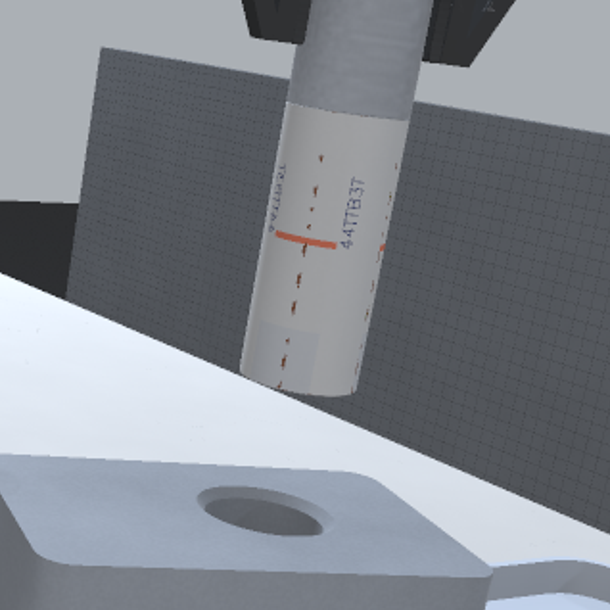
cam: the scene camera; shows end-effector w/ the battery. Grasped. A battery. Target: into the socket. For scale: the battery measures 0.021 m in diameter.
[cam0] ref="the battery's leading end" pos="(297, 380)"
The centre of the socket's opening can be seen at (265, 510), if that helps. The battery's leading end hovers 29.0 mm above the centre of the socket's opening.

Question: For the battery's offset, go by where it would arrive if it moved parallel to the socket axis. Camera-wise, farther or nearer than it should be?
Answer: Nearer

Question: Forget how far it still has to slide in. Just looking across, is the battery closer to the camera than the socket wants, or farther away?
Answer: closer

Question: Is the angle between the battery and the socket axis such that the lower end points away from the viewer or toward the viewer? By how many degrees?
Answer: 0°

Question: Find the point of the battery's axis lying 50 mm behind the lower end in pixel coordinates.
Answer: (349, 99)

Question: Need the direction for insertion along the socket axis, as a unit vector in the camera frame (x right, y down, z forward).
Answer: [-0.13, 0.96, 0.26]

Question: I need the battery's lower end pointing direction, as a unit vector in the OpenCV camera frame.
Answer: [-0.13, 0.96, 0.26]

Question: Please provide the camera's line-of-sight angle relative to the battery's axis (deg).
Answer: 77°

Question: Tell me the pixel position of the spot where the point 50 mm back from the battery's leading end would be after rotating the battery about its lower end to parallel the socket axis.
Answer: (349, 99)

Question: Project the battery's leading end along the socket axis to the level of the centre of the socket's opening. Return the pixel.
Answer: (269, 531)

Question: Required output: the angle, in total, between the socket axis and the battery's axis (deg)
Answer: 0°
